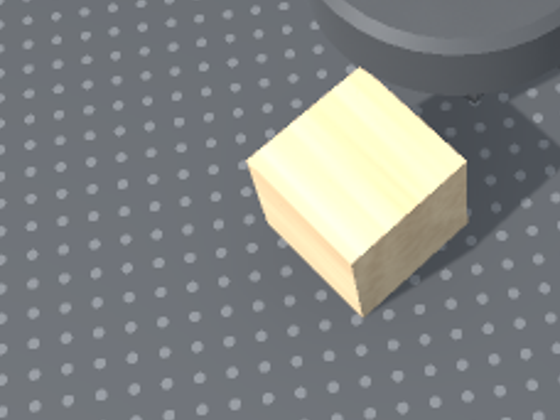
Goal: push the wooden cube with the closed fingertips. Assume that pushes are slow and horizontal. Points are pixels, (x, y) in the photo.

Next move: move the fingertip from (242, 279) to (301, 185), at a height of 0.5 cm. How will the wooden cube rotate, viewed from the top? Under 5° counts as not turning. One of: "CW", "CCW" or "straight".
CW
